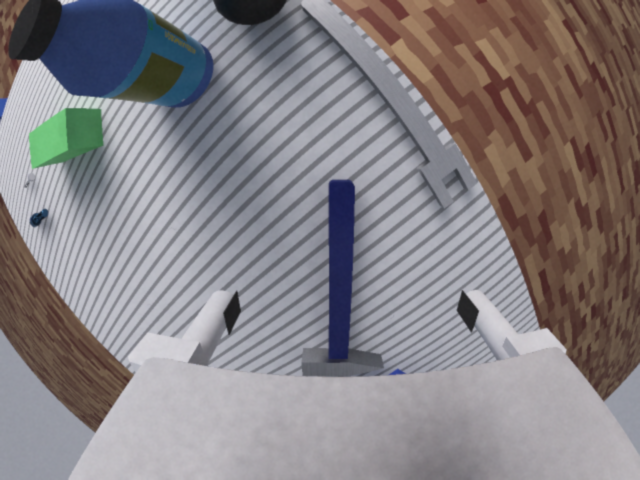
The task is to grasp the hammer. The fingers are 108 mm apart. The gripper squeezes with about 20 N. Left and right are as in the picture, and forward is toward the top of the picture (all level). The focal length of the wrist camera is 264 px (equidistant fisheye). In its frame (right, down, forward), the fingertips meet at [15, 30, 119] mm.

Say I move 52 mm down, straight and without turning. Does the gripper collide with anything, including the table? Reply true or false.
false

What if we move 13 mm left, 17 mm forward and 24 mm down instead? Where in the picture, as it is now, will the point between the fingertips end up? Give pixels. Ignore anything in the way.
[326, 250]

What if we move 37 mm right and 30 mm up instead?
[450, 343]

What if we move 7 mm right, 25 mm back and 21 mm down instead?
[360, 320]

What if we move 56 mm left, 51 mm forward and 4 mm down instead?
[225, 193]
